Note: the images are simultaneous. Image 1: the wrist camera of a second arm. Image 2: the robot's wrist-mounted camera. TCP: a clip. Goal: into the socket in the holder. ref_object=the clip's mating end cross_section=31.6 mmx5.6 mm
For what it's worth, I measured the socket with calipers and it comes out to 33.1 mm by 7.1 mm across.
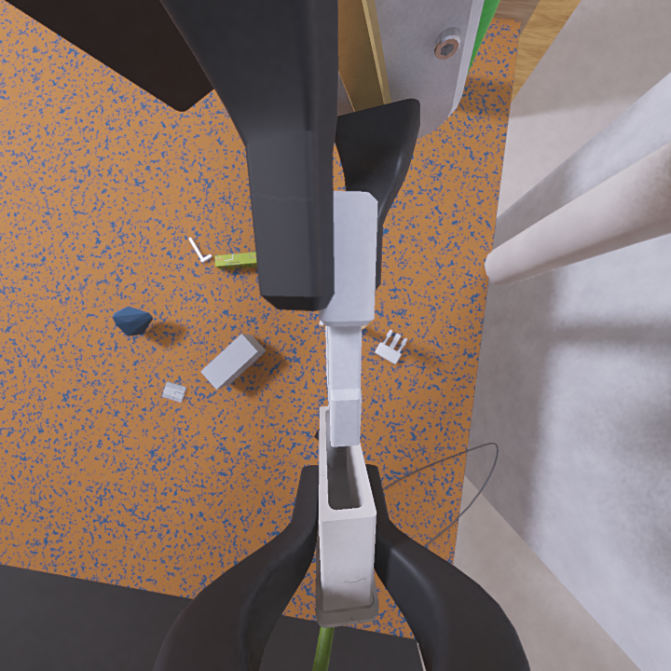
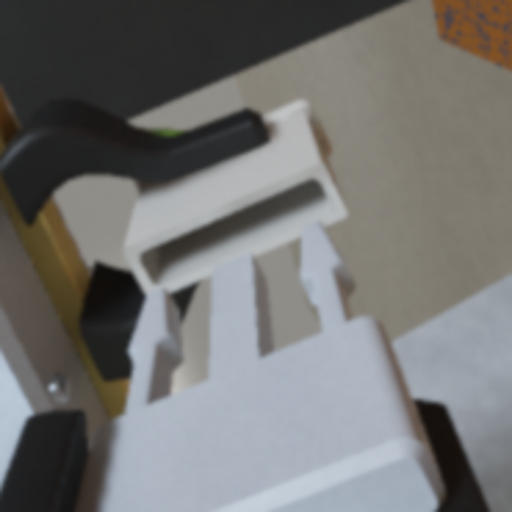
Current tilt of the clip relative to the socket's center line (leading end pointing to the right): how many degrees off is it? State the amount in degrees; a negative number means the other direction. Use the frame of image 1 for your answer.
0
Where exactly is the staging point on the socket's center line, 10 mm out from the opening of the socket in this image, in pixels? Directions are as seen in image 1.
[339, 411]
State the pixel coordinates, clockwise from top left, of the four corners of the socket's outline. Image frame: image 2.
[135, 254], [317, 175], [334, 211], [154, 288]
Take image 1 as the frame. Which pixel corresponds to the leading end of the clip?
[339, 404]
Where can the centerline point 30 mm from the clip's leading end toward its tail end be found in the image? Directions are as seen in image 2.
[245, 439]
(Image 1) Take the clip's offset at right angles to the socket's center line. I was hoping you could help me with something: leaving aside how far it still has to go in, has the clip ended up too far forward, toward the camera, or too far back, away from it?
back
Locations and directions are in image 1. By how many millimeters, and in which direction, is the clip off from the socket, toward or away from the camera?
0.7 mm away from the camera
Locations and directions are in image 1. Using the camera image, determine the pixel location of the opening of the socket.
[339, 445]
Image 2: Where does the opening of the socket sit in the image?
[234, 233]
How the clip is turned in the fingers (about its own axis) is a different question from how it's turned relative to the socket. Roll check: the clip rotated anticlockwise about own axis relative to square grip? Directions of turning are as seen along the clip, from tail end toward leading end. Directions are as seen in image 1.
Yes
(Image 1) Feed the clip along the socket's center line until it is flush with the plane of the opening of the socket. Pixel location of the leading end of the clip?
[339, 443]
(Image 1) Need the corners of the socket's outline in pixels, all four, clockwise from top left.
[325, 409], [346, 408], [365, 507], [328, 510]
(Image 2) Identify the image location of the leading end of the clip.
[239, 272]
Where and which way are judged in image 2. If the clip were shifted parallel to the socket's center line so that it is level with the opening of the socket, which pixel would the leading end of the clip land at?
[238, 231]
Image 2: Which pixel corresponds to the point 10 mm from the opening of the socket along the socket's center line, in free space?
[235, 267]
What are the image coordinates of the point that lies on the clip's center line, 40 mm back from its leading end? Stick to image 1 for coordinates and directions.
[338, 231]
